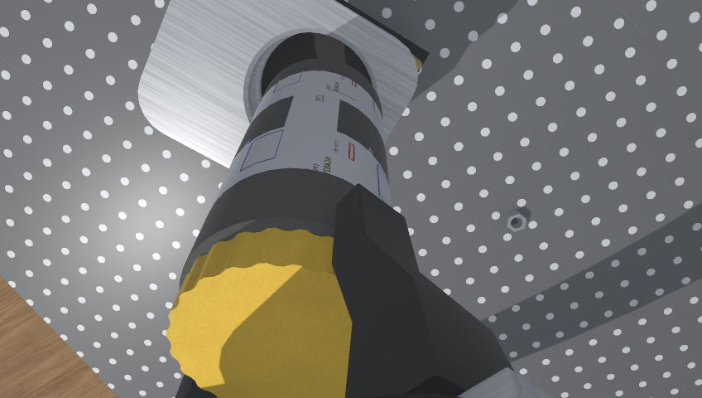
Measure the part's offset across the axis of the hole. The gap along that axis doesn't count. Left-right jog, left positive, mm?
6.3 mm
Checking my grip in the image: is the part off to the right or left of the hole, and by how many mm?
Right, 6.3 mm
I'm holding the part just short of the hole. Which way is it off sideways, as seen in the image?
Right.
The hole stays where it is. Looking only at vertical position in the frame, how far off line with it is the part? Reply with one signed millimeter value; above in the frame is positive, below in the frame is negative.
-7.2 mm
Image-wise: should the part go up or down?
Up
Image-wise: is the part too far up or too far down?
Too far down
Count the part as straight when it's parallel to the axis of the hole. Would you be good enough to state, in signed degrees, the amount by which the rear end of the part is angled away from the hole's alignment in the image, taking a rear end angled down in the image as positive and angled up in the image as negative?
+13°
